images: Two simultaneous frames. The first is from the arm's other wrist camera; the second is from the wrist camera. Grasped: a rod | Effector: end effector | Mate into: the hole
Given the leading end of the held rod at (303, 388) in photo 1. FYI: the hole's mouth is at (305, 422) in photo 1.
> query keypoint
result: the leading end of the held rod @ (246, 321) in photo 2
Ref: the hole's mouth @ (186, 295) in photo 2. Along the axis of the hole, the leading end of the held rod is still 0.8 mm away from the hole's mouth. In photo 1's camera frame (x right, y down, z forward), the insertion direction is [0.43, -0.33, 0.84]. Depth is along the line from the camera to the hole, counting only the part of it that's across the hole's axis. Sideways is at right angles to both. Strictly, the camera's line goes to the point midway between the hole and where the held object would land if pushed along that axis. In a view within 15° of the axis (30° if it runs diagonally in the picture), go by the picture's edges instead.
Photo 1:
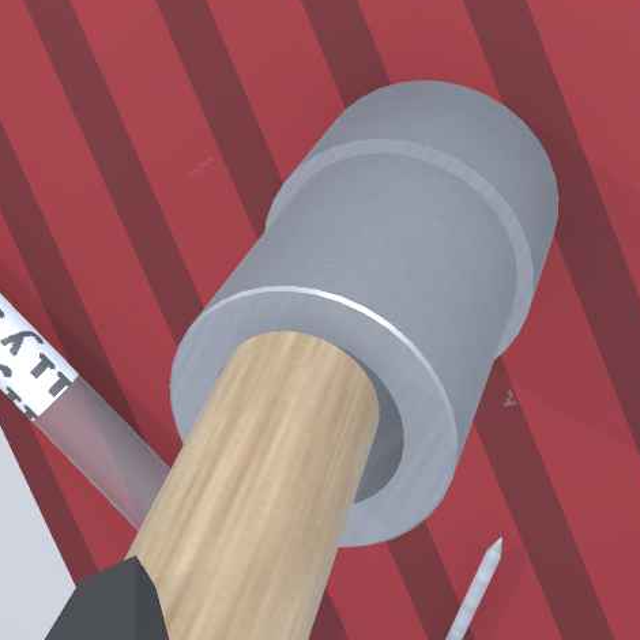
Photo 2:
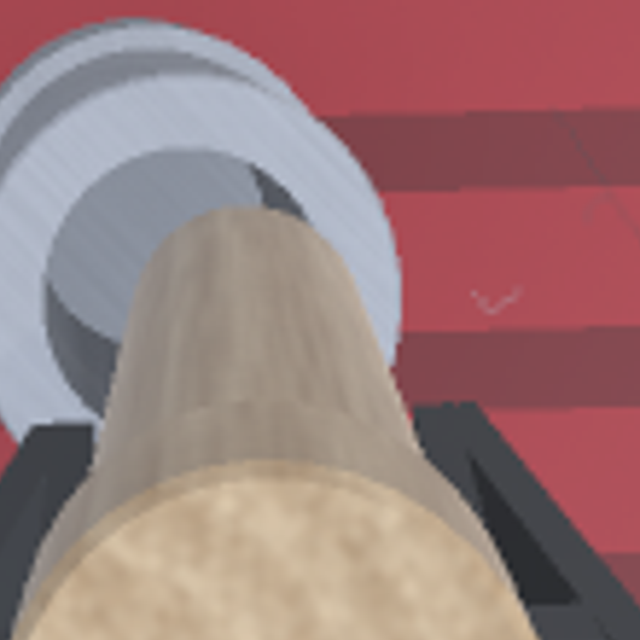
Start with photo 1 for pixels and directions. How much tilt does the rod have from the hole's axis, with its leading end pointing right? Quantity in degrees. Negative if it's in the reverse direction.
-4
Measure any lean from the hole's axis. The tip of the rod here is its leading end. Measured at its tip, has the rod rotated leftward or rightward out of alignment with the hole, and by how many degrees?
Leftward, 4°
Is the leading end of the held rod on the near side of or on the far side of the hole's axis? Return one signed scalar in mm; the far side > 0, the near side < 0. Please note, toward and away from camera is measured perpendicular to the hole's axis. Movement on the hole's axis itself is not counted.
-4
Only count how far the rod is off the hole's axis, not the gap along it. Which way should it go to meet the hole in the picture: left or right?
Right
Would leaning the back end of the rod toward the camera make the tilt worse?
No
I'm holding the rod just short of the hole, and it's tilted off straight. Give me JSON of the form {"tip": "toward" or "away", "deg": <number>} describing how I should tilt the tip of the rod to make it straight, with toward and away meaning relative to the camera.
{"tip": "away", "deg": 4}
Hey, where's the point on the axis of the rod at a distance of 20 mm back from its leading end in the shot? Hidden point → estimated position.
(251, 513)
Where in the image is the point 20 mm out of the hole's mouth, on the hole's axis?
(244, 532)
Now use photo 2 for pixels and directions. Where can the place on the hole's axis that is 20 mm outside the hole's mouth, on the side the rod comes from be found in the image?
(212, 348)
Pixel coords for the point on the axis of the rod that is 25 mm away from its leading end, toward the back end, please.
(251, 399)
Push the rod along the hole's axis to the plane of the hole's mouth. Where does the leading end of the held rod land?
(245, 319)
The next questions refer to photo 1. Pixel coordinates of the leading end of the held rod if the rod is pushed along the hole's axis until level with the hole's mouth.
(305, 384)
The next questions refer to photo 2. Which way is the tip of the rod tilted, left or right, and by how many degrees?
Right, 6 degrees
